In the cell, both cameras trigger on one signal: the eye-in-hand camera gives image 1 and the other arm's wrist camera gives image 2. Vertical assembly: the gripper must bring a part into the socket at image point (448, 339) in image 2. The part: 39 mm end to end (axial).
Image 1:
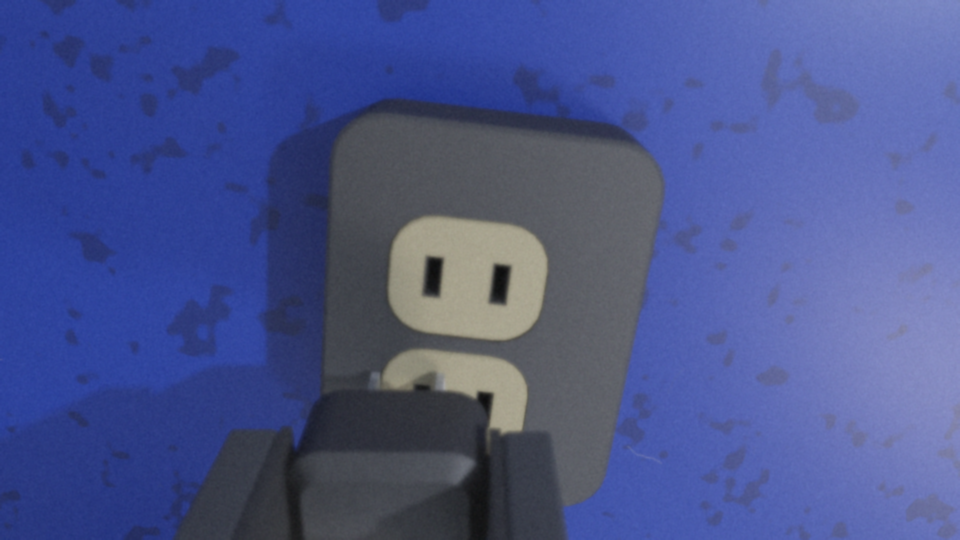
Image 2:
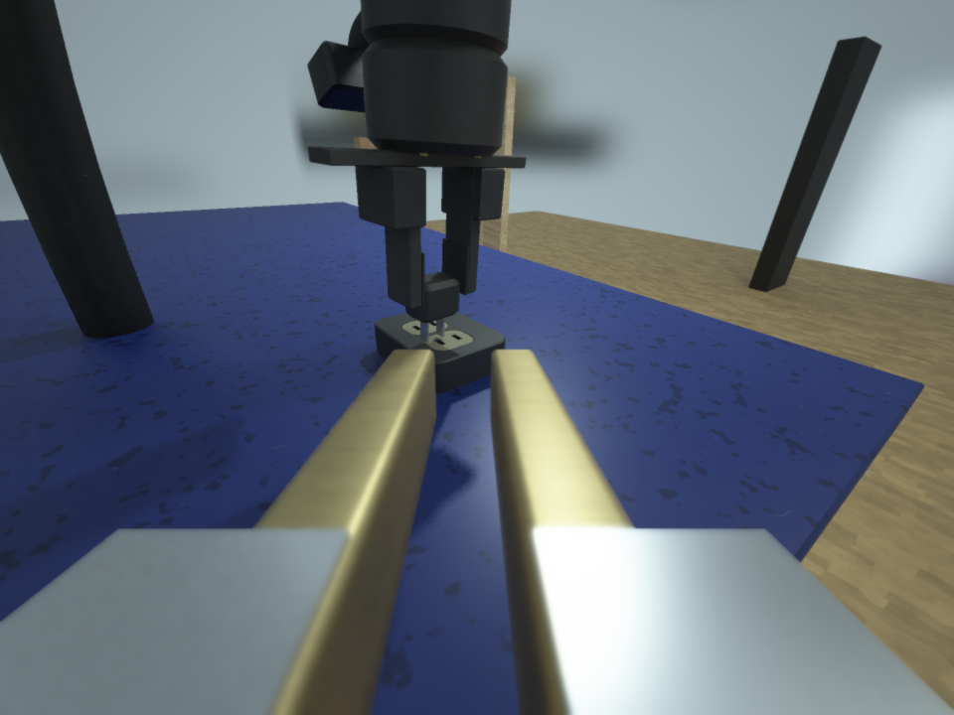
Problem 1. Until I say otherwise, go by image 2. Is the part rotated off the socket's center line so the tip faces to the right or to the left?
Left
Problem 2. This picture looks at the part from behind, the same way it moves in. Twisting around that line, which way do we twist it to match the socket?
Clockwise.
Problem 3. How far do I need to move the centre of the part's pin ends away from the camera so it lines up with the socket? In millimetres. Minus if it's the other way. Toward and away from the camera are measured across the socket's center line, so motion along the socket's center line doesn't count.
1.1
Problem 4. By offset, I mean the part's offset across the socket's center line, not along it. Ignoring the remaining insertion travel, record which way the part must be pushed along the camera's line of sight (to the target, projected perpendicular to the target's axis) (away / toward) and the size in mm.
Away, 1.1 mm
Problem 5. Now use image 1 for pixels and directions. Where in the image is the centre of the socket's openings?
(451, 406)
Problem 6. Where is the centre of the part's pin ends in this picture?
(408, 385)
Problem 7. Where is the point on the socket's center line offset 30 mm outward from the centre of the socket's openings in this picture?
(441, 503)
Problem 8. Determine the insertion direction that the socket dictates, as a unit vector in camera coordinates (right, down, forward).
[0.03, -0.35, 0.94]
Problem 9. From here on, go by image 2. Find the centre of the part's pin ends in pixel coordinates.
(432, 338)
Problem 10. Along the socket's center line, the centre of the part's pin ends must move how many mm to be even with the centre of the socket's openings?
1.6 mm
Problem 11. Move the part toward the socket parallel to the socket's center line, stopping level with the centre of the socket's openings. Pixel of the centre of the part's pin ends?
(432, 340)
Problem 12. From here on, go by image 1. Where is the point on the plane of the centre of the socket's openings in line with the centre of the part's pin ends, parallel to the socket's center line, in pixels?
(409, 381)
